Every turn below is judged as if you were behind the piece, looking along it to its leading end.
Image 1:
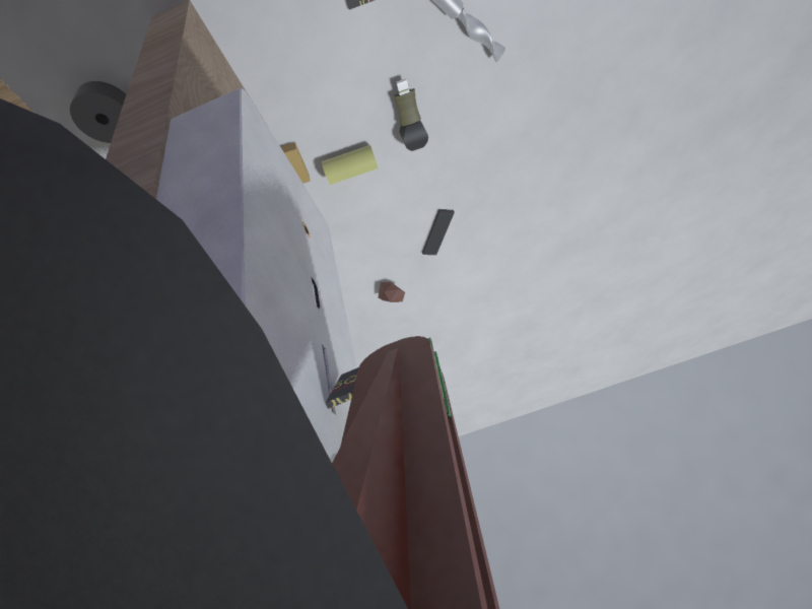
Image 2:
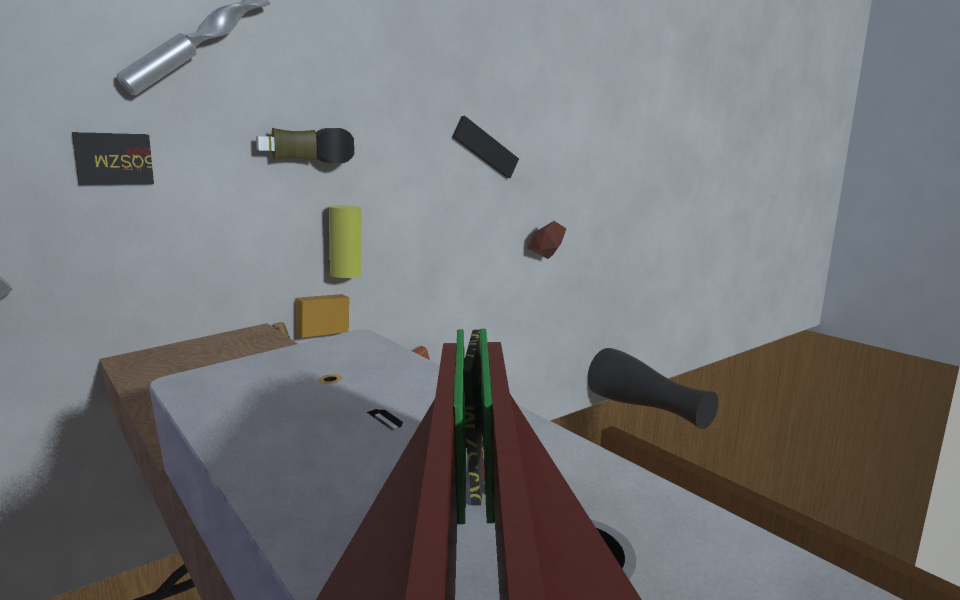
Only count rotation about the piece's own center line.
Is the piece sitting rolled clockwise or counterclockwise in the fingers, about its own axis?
clockwise
